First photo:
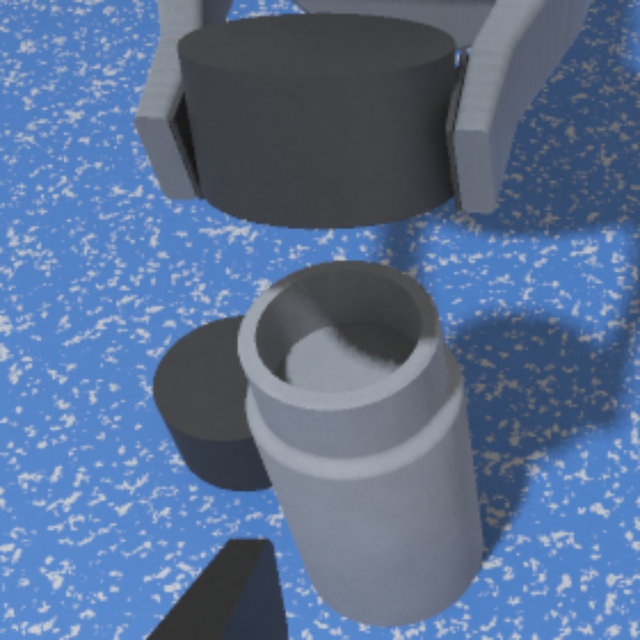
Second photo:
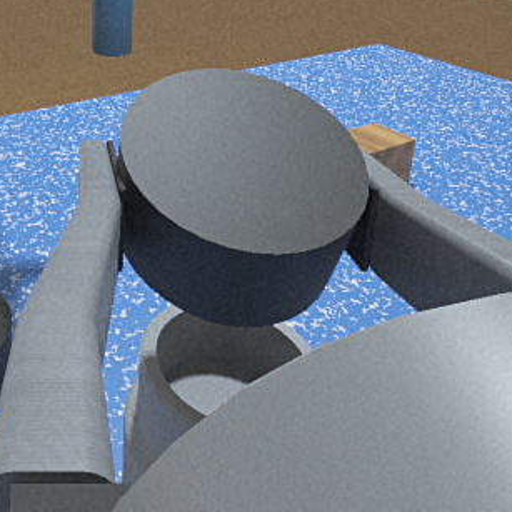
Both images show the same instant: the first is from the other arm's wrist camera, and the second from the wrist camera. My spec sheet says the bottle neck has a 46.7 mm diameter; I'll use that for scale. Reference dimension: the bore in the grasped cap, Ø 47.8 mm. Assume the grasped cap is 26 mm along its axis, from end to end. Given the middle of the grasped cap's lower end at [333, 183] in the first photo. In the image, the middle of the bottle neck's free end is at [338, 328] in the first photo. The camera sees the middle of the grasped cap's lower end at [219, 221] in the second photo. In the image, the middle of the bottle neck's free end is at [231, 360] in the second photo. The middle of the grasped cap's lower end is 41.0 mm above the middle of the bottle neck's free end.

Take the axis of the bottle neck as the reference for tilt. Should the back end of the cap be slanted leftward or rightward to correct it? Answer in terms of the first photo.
It should be slanted leftward.
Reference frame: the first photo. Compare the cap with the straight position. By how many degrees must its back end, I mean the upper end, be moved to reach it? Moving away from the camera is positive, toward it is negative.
-20°
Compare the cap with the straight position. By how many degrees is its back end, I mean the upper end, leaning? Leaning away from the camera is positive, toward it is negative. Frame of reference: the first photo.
+20°
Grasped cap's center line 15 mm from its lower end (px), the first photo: [325, 105]
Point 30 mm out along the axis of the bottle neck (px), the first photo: [313, 228]
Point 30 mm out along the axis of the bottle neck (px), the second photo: [240, 258]
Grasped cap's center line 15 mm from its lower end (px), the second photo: [229, 180]
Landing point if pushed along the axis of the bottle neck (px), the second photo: [208, 363]
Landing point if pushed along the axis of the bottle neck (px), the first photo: [365, 327]
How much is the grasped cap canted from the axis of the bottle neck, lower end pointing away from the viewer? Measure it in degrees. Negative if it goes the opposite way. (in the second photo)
+20
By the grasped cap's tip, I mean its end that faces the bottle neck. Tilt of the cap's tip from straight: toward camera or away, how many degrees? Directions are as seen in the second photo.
Away, 20°
